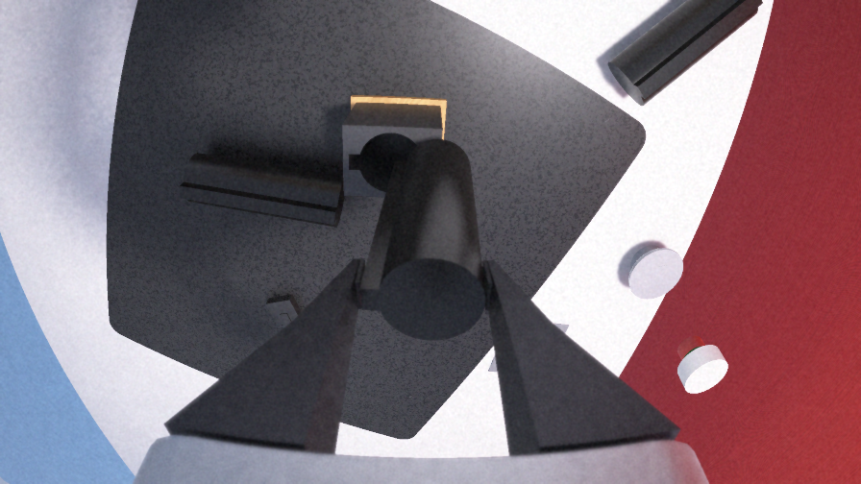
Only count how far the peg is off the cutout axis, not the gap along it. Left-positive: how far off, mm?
-25.8 mm

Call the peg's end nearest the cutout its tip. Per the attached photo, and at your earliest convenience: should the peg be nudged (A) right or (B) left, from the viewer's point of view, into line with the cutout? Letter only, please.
B

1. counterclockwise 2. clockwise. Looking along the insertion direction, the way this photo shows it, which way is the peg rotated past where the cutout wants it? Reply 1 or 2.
1

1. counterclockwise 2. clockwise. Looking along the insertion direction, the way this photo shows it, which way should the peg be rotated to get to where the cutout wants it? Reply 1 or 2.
2

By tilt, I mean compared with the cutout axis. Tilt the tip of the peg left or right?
Left

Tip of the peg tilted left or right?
Right
